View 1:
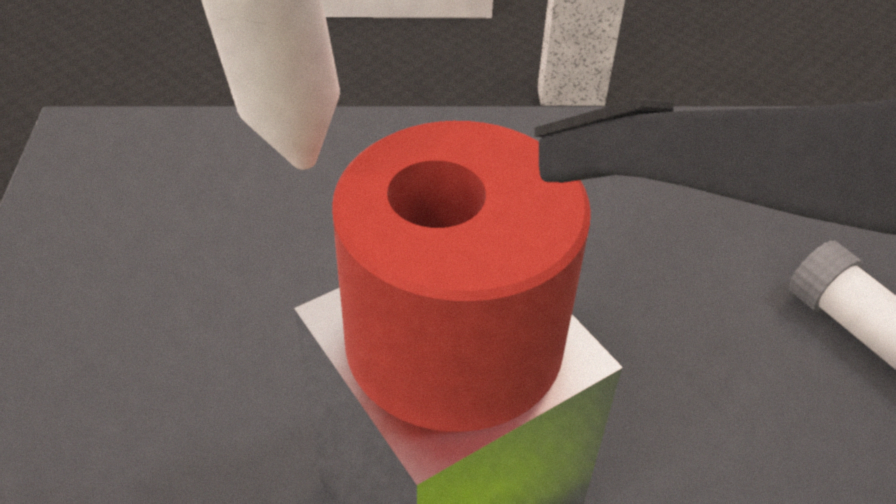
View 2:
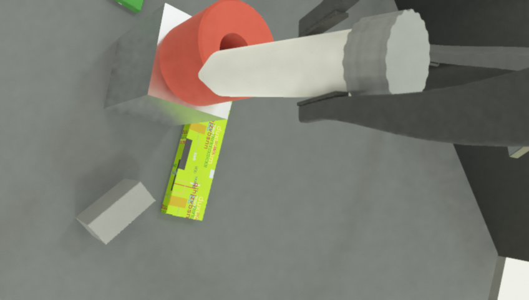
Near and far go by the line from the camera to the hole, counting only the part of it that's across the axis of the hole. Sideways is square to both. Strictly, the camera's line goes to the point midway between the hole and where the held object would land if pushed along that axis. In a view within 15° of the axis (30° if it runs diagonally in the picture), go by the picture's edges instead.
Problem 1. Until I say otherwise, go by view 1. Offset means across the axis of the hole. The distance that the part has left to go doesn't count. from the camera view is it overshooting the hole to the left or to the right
to the left
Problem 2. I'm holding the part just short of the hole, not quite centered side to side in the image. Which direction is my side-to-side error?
Leftward.
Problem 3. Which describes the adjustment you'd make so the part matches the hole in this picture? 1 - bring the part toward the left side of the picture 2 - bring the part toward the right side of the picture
2
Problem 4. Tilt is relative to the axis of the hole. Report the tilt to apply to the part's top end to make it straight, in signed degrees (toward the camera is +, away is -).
-5°
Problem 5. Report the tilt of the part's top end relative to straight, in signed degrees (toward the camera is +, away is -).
+5°
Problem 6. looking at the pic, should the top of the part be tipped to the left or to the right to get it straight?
right
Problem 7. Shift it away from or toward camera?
Toward
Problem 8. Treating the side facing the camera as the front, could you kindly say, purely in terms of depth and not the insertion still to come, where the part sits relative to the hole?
Behind it
